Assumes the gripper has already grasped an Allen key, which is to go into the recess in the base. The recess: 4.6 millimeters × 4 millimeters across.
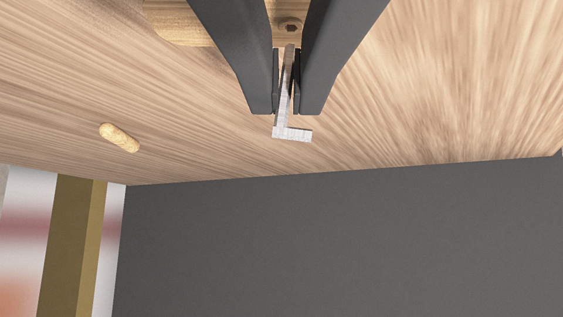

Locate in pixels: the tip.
[291, 46]
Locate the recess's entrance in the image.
[290, 28]
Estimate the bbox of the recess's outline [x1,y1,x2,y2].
[284, 24, 297, 31]
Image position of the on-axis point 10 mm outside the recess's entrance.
[290, 55]
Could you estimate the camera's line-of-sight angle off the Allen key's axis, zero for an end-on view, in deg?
63
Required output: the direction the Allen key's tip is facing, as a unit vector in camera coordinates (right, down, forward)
[0.14, -0.98, 0.17]
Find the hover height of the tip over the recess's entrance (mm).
6.0
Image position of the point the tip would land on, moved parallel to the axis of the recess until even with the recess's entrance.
[291, 30]
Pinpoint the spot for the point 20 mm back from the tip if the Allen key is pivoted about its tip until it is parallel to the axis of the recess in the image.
[290, 101]
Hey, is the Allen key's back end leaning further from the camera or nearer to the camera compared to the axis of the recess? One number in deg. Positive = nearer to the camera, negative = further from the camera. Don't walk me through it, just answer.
-3
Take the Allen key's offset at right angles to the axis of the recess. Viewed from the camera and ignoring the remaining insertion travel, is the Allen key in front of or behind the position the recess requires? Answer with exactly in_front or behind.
behind
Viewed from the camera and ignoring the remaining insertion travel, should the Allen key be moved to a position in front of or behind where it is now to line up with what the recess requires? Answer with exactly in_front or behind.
in_front
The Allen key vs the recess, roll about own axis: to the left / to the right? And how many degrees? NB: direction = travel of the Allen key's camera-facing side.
Unclear from this view: probably between 8° left and 25° right. A closer look or another angle would help.
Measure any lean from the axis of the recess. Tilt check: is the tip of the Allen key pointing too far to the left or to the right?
right
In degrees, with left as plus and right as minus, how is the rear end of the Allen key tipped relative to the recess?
+7°
